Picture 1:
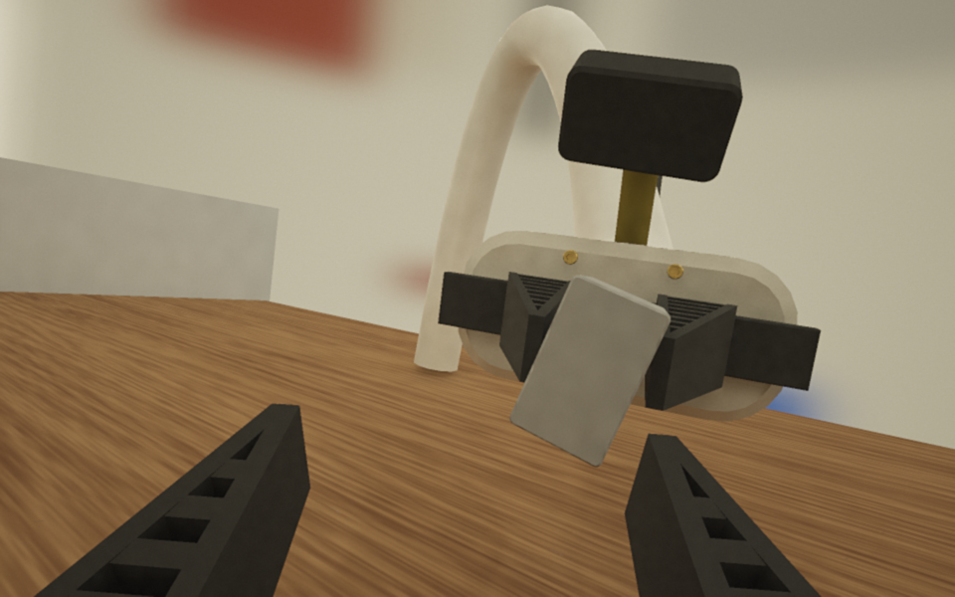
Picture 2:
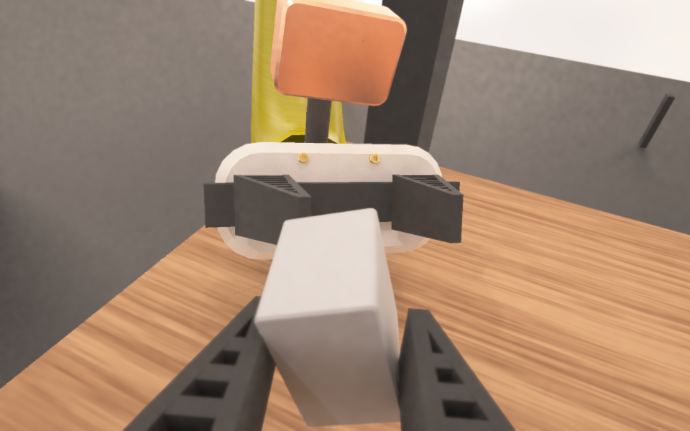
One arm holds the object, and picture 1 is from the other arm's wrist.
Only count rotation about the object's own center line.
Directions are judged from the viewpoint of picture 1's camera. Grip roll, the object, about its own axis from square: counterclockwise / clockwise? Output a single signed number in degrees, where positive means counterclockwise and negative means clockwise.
-15
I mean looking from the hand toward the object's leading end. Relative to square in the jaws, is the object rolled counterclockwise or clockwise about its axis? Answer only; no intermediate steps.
counterclockwise
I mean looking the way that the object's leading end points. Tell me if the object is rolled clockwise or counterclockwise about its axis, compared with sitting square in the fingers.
counterclockwise
